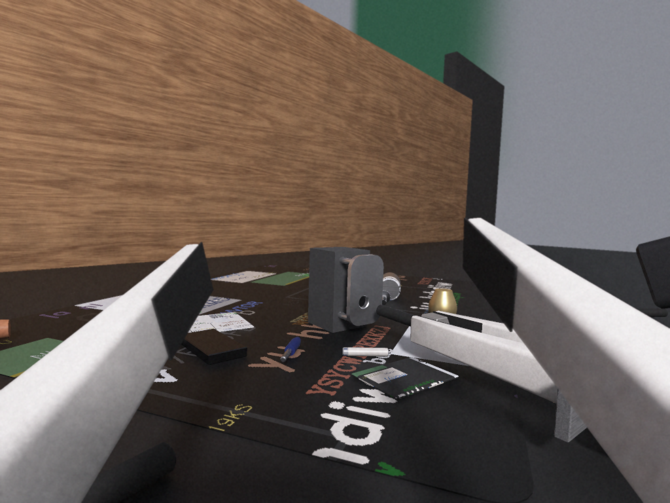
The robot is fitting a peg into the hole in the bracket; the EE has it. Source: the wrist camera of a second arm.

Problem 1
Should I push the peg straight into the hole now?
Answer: Not yet. Tilt the peg's rear end 2° away from the viewer, pivoting on its tip. Move the peg 2 mm toward the top of the picture and 10 mm toward the viewer. Then push it straight in.
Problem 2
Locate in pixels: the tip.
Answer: (380, 309)
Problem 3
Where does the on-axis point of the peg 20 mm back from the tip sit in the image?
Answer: (397, 315)
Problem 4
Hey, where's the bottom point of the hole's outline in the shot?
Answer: (362, 307)
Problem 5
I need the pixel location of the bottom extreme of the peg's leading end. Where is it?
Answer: (378, 315)
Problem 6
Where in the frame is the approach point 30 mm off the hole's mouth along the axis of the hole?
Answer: (390, 309)
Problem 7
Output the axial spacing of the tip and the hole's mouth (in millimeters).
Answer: 11
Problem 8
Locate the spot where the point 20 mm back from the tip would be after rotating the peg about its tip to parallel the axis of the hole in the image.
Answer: (398, 315)
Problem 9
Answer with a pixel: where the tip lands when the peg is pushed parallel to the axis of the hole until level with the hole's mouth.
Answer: (371, 307)
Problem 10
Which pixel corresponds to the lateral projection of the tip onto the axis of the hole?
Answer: (373, 304)
